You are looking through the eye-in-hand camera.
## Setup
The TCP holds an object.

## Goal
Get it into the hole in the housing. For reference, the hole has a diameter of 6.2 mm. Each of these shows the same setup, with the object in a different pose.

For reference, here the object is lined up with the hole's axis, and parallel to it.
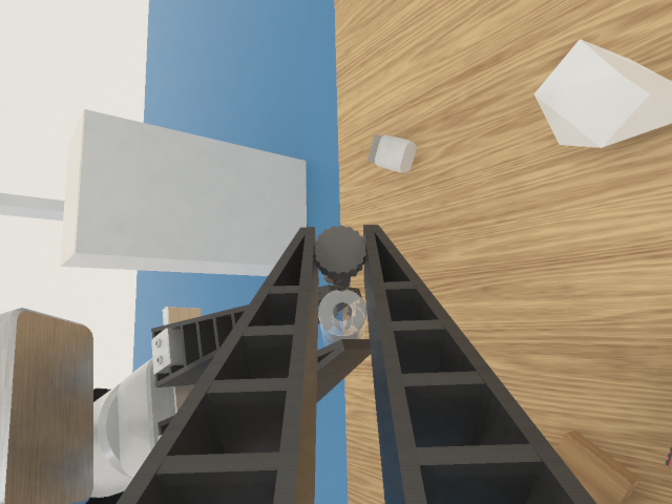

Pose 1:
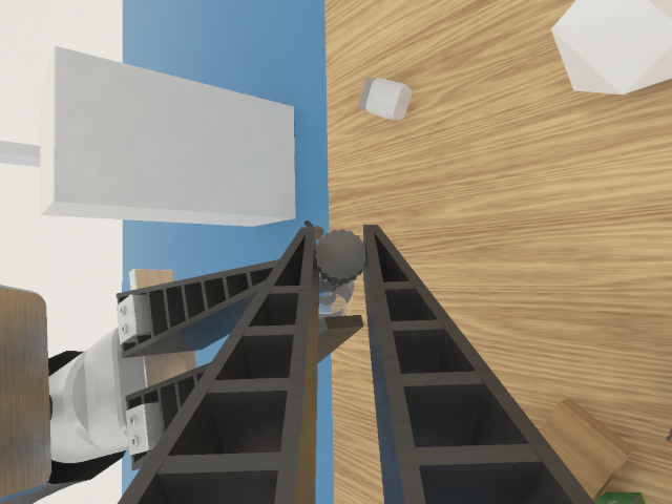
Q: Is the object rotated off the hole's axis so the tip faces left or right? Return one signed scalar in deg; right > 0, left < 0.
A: -2

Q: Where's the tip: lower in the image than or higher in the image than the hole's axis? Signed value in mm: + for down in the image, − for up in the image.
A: -1.2

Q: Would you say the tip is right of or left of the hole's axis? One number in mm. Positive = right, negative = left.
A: 3.0

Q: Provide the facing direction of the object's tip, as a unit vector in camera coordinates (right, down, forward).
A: [-0.04, 0.31, 0.95]

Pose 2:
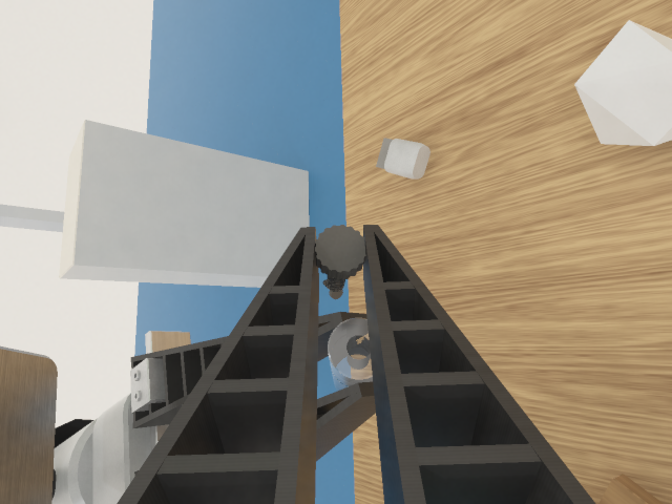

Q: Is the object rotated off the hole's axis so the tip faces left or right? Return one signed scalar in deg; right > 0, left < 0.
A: -5

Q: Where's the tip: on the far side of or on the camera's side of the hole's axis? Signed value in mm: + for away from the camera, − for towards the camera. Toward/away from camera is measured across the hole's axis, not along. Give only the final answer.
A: 17.2

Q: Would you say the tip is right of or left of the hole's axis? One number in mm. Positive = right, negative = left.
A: -5.6

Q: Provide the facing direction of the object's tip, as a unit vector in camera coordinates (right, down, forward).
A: [-0.06, 0.44, 0.90]

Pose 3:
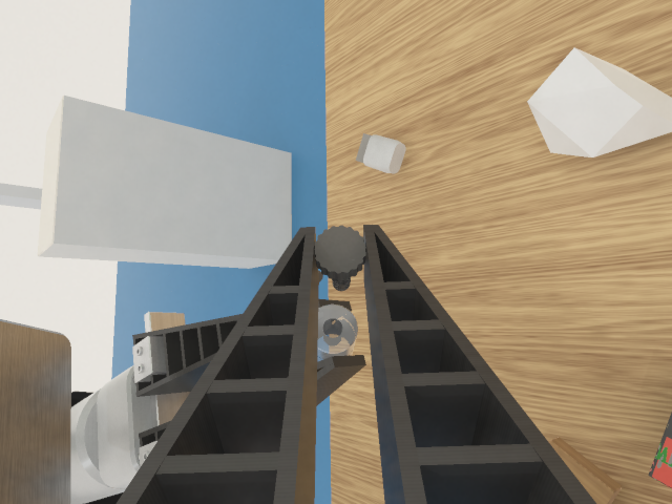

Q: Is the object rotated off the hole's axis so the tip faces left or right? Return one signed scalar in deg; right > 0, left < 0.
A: 2

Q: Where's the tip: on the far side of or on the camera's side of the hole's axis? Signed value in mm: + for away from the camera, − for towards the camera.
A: 6.4

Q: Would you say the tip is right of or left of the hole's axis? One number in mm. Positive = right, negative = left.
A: 1.8

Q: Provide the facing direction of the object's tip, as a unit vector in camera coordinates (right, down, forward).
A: [0.02, 0.42, 0.91]

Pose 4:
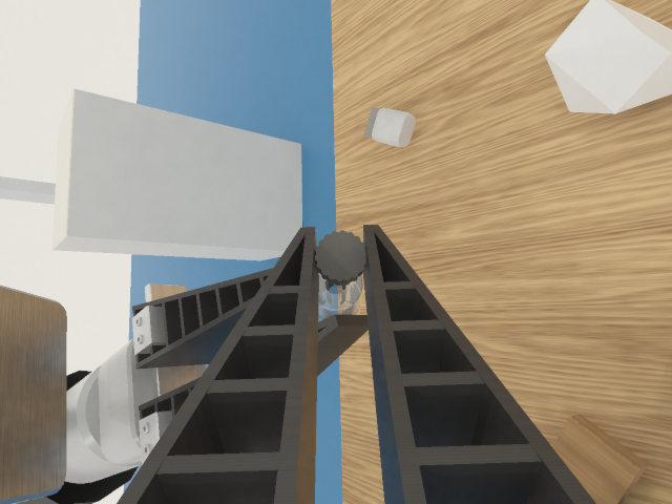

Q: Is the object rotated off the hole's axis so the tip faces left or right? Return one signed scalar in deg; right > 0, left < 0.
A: -2

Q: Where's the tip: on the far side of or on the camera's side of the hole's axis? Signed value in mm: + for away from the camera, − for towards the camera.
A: -1.1

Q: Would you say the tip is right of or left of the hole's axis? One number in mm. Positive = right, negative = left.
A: 0.9

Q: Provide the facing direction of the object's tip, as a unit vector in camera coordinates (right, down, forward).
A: [-0.02, 0.28, 0.96]

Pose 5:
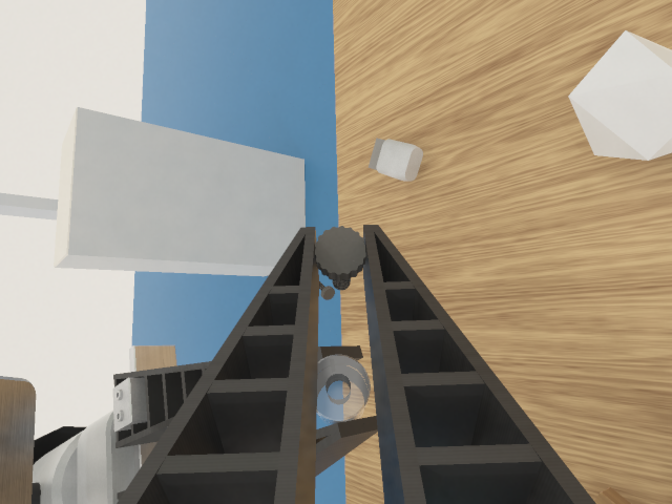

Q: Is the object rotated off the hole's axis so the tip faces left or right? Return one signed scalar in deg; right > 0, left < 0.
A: 0

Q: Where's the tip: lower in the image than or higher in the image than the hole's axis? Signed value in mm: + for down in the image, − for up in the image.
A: -27.1

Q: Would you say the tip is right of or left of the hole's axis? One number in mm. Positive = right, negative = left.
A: 0.9

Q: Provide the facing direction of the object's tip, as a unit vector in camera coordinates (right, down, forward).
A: [0.02, 0.40, 0.92]

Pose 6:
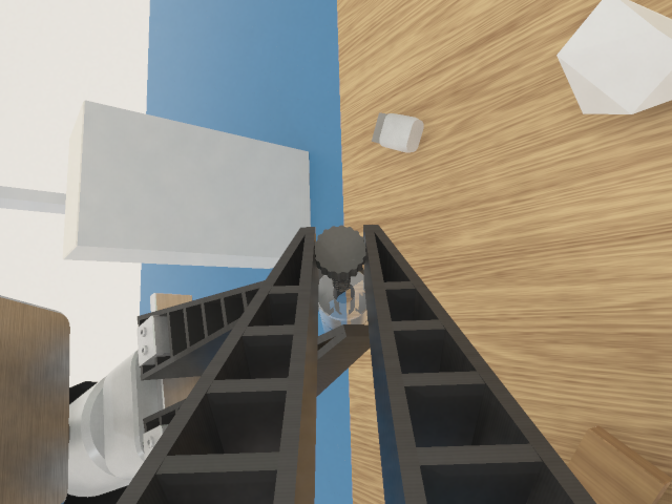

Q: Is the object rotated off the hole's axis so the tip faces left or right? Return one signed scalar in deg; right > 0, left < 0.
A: -1

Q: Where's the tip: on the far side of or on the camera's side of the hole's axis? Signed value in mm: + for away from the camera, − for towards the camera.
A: 1.0

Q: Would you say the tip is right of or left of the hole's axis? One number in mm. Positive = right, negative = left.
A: -0.5

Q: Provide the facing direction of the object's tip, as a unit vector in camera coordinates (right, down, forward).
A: [0.02, 0.42, 0.91]

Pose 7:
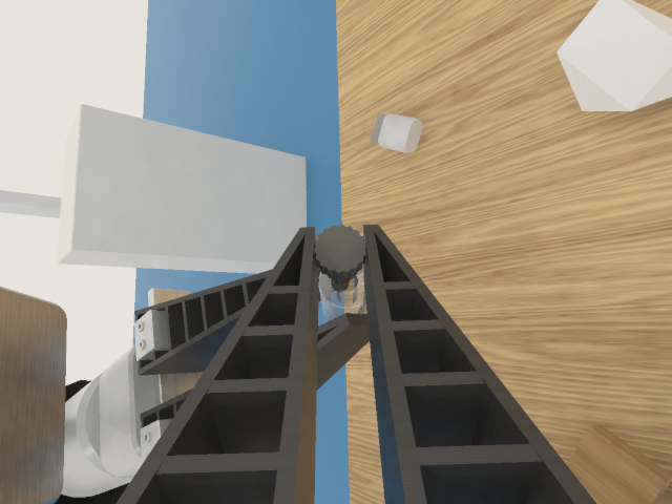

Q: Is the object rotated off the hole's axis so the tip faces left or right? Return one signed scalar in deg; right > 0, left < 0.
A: -1

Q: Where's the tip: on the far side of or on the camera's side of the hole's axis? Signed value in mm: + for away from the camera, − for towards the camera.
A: -1.9

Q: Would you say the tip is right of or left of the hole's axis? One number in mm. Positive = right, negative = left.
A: -1.9

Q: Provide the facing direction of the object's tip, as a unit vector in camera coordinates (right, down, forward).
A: [0.01, 0.43, 0.90]
